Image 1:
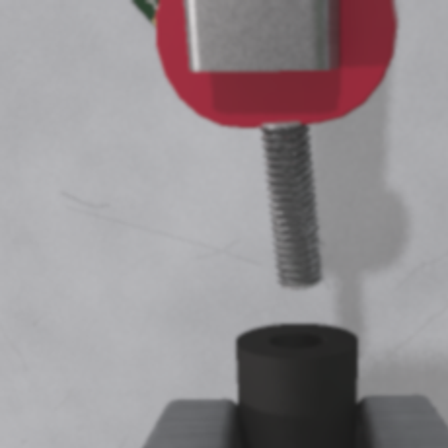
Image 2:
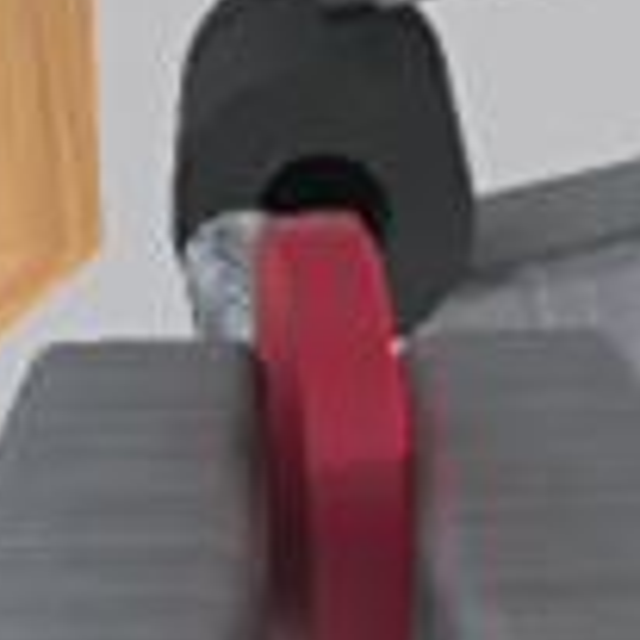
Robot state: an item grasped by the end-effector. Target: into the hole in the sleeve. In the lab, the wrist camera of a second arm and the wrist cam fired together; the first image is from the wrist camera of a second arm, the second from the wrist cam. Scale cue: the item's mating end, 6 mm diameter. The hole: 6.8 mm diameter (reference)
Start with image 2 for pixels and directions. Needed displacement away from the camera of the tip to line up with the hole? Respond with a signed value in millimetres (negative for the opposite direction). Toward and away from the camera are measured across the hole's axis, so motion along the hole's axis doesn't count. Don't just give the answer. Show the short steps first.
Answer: Image 2: tip at (242, 266), hole at (323, 217)
Image 1: tip at (300, 282), hole at (296, 339)
Let g be the gap along the axis, d the offset away from image 2's camera, and s the offset to the right in image 2
s ≈ -4.0 mm
In image 2 it looks 2.1 mm out along the axis: 0.32 g + 0.95 d + 0.04 s = 2.1
In image 1 it looks 7.2 mm out along the axis: 0.96 g + 0.06 d - 0.28 s = 7.2
Solving: g = 6.3 mm, d = 0.3 mm
Final answer: -0.3
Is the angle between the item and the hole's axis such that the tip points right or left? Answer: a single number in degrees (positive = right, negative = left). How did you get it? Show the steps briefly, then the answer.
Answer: Tip at (242, 266)
30 mm back along its center line: (333, 567)
If it were straight, that would be at (239, 527)
The difference has a component of 92.8 px right
At about 25.72 px/mm, that's 92.8 / 25.72 = 3.6 mm
Its rear end leans asin(3.6 / 30) = 7° that way, so its tip points left
Final answer: -7
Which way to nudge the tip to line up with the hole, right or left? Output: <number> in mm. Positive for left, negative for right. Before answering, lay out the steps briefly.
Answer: Tip at (242, 266), hole at (323, 217)
Gap along the axis ≈ 6.3 mm
Pushed straight in, it lands at (242, 224)
Its miss has a component of 80.4 px left
Scale that way ≈ 20.01 px/mm
Offset = 80.4 / 20.01 = 4.0 mm
Final answer: -4.0
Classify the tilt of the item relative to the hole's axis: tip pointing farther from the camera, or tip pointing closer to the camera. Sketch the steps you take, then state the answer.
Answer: If it were straight, the item would be seen about 20° from end-on
It's seen about 24° from end-on
Its rear end leans 24 - 20 = 4° farther from the camera, so its tip points closer to the camera
Final answer: closer
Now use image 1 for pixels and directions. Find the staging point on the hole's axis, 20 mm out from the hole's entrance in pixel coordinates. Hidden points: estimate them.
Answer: (294, 172)
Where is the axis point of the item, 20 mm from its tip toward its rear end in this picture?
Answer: (283, 115)
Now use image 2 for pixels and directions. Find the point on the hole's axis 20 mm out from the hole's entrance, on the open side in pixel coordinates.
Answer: (332, 364)
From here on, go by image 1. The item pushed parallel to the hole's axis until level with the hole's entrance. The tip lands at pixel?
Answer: (301, 330)
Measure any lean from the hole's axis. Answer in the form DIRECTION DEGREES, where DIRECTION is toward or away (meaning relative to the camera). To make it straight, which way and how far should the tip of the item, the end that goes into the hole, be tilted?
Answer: toward 6
